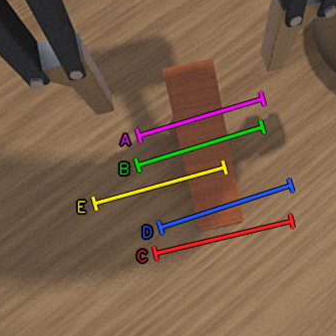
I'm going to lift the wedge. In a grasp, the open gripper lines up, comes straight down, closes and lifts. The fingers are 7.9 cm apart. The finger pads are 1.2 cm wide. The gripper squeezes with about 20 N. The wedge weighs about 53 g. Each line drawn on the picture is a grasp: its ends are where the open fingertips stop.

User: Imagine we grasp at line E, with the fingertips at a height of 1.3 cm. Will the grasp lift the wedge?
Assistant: No.
